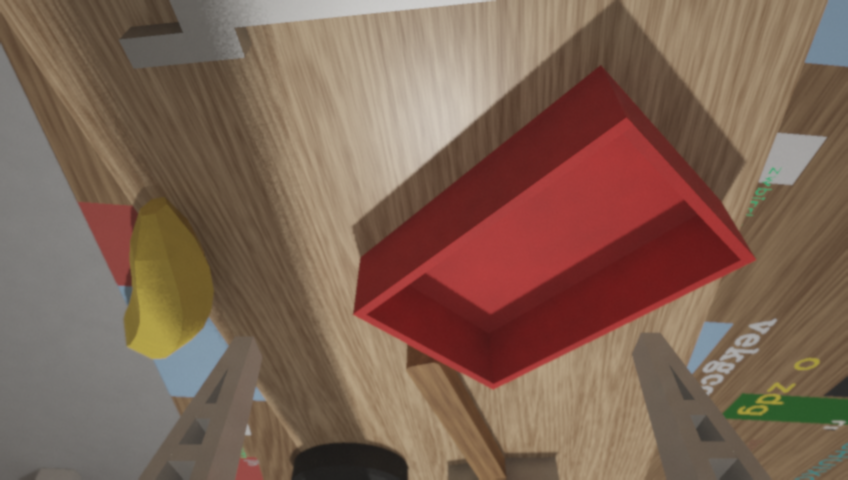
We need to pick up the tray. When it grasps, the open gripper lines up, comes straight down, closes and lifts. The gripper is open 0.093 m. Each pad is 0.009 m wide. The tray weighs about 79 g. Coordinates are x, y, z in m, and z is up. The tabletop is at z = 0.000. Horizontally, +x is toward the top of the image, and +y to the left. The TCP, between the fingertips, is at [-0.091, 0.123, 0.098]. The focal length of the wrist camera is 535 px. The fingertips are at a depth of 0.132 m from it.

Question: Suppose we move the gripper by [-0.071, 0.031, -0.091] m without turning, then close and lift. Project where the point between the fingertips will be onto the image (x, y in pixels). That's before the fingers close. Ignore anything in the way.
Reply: [369, 266]

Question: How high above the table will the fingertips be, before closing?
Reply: 0.007 m

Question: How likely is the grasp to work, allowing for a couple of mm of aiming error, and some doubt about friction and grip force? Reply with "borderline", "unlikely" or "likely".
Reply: likely

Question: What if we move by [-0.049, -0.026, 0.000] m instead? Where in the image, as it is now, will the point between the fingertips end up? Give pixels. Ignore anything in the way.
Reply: [524, 436]

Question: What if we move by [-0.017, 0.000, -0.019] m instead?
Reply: [442, 324]

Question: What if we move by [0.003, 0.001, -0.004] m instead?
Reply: [442, 324]
